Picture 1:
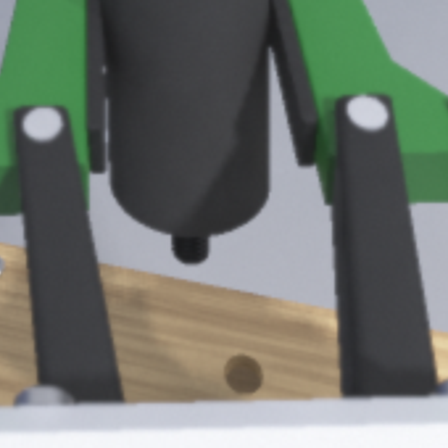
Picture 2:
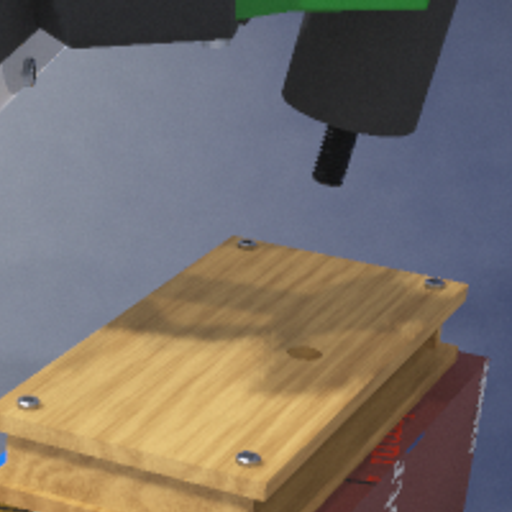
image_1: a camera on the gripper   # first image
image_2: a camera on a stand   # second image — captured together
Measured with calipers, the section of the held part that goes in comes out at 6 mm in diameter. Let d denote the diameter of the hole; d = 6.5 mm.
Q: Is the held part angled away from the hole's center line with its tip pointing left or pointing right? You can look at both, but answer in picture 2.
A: Left

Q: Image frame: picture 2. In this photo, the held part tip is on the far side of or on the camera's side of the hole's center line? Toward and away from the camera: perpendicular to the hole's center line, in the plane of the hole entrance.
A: Far side
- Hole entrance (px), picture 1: [243, 374]
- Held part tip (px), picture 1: [190, 251]
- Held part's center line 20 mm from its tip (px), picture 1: [188, 138]
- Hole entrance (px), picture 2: [304, 353]
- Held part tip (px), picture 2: [326, 180]
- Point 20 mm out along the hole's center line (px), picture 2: [317, 249]
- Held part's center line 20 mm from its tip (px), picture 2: [359, 73]
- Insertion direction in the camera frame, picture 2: [-0.04, 0.86, 0.51]
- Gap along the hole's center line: 30 mm
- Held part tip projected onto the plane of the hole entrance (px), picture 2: [308, 336]
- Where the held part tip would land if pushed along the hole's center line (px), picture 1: [192, 378]

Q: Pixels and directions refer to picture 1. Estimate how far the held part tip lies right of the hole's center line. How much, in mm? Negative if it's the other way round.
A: -8
